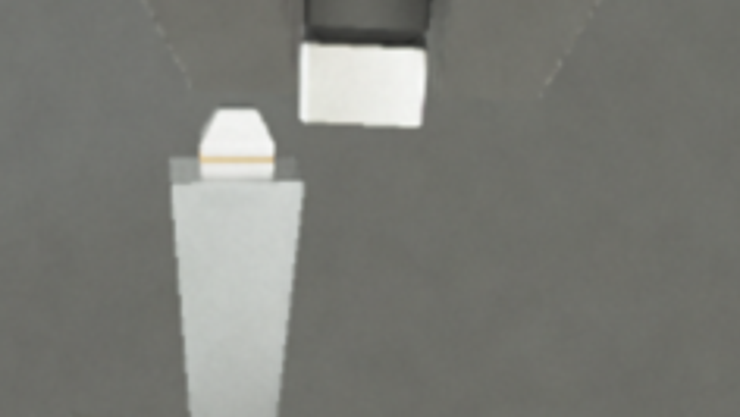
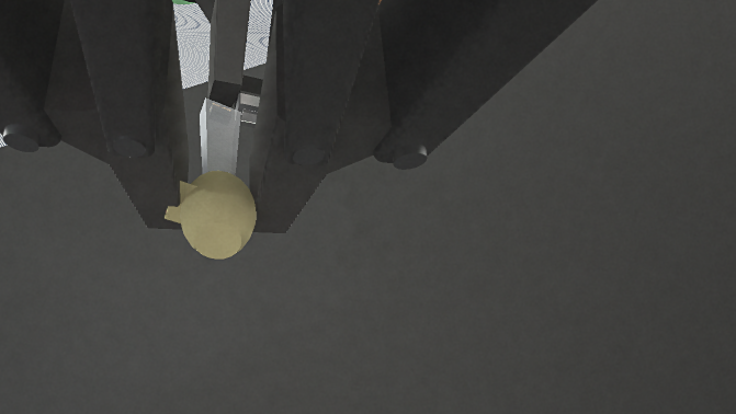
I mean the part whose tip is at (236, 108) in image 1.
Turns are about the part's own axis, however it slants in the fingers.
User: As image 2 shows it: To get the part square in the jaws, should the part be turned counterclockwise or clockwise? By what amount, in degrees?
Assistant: Counterclockwise, 18.9 degrees
